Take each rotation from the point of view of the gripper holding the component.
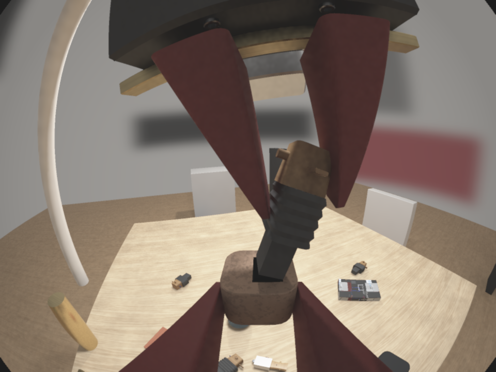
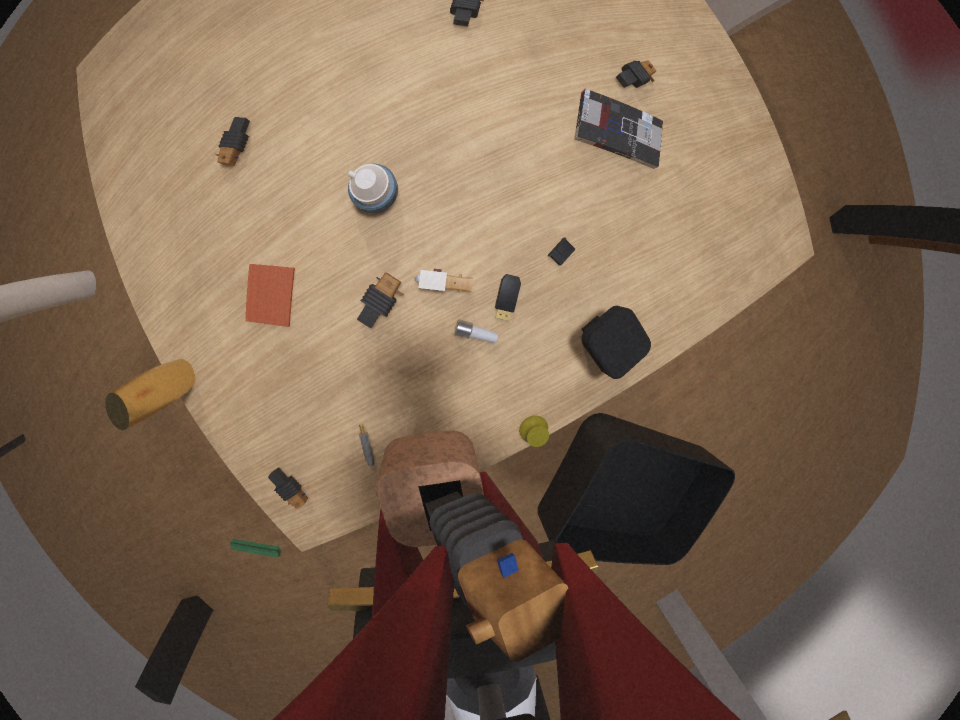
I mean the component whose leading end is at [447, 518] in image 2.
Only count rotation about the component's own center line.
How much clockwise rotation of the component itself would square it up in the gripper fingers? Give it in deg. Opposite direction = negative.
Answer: 11
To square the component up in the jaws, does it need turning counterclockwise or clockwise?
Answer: clockwise
